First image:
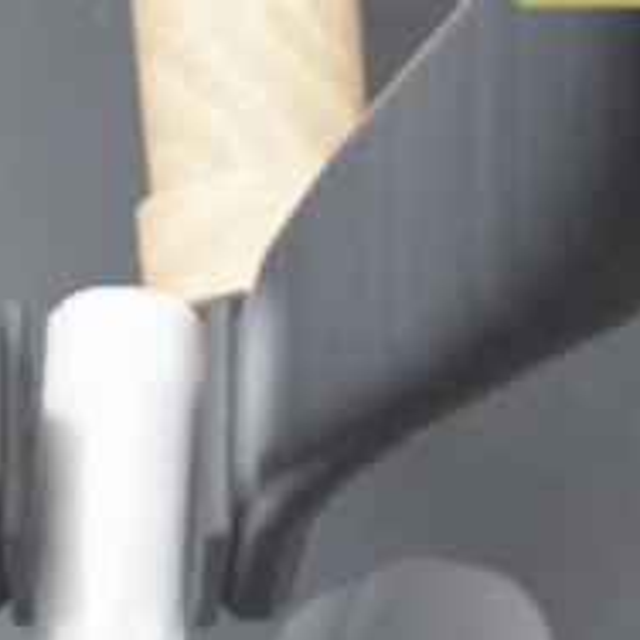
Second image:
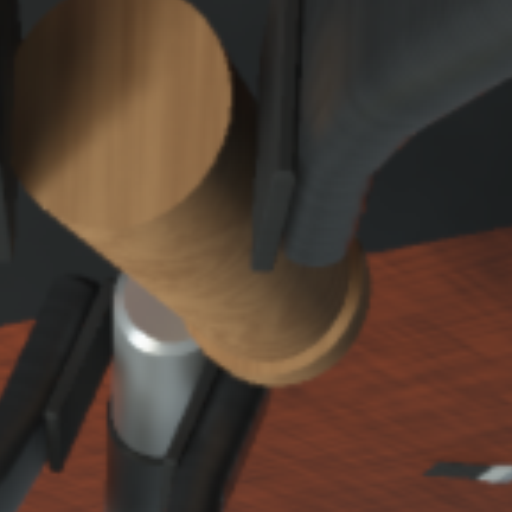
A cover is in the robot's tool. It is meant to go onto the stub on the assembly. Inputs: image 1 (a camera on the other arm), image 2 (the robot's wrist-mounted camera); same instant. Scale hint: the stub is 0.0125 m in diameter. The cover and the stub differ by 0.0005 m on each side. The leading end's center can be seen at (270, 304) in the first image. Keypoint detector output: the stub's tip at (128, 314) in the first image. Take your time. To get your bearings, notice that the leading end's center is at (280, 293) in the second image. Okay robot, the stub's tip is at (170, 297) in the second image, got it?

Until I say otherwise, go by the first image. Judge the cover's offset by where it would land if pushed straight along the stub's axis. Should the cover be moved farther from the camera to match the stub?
No
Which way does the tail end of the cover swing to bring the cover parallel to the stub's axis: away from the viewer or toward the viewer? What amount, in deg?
14° away
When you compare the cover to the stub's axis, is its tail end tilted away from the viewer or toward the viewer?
Toward
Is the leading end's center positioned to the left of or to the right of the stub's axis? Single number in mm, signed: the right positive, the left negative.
11
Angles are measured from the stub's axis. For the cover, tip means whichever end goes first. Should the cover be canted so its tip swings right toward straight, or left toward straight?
Left
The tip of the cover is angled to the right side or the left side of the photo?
It is angled to the right side.
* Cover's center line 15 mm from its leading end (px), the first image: (252, 90)
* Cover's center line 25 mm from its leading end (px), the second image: (237, 244)
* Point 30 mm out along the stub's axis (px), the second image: (181, 191)
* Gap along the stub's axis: 3 mm
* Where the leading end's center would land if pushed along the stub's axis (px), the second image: (278, 302)
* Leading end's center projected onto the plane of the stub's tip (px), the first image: (267, 343)
